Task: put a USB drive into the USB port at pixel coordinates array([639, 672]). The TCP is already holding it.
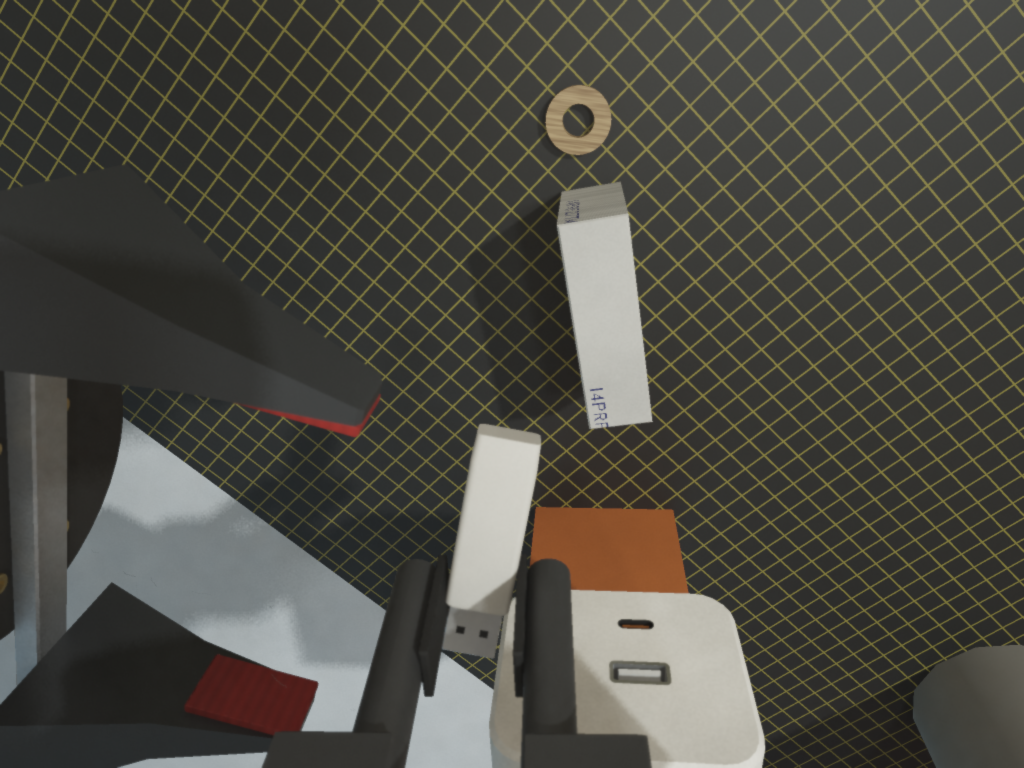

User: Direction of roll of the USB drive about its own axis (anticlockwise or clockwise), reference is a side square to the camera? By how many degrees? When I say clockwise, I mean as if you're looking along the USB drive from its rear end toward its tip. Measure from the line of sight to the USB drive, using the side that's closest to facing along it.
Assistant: anticlockwise, 1 degree

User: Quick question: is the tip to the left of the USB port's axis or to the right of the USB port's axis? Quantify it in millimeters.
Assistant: left, 39.2 mm

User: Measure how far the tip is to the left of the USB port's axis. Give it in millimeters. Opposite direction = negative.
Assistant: 39.2

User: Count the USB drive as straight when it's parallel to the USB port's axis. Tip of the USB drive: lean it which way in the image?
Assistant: Right

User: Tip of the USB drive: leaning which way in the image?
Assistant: Left

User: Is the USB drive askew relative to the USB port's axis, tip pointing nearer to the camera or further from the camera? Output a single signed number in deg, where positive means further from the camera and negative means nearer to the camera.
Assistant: -15

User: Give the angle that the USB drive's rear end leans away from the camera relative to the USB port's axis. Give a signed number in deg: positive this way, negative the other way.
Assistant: 15

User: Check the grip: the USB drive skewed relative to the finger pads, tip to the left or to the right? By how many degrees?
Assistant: left, 12 degrees
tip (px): [468, 648]
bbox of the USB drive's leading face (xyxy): [441, 638, 495, 659]
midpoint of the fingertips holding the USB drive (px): [484, 574]
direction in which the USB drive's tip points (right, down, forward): [-0.18, 0.96, 0.20]
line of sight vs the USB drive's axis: 58 degrees
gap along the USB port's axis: 8.7 mm
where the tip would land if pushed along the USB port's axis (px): [471, 676]
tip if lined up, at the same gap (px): [641, 644]
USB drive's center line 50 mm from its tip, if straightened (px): [450, 462]
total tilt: 19 degrees
